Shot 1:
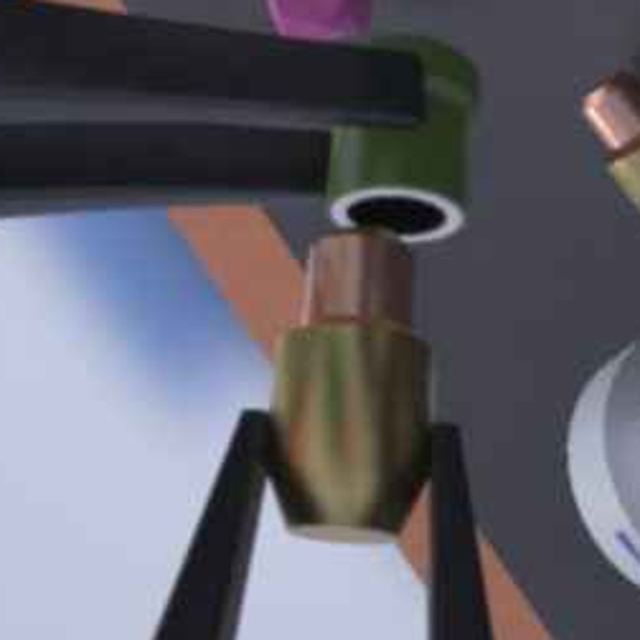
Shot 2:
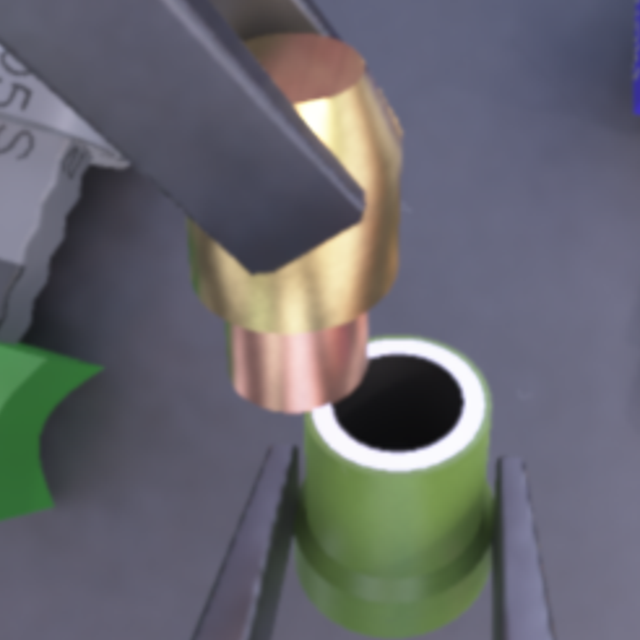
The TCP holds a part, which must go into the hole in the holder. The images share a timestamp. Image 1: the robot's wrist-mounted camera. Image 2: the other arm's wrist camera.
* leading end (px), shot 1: (364, 240)
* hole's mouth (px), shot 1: (396, 216)
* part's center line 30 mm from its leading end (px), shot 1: (345, 489)
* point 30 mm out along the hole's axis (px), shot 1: (382, 439)
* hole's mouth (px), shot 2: (398, 400)
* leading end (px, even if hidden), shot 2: (298, 374)
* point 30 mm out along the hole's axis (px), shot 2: (404, 164)
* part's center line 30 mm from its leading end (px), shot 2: (292, 114)
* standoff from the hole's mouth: 8.0 mm
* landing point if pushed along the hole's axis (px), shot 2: (300, 433)
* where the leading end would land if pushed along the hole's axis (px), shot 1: (369, 183)

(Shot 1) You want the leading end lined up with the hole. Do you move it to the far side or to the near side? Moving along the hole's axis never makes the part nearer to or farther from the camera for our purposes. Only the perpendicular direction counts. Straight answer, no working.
far side

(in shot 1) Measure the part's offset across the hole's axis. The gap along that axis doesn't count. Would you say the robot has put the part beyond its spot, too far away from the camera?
No

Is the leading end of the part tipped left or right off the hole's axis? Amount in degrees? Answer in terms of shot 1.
0°
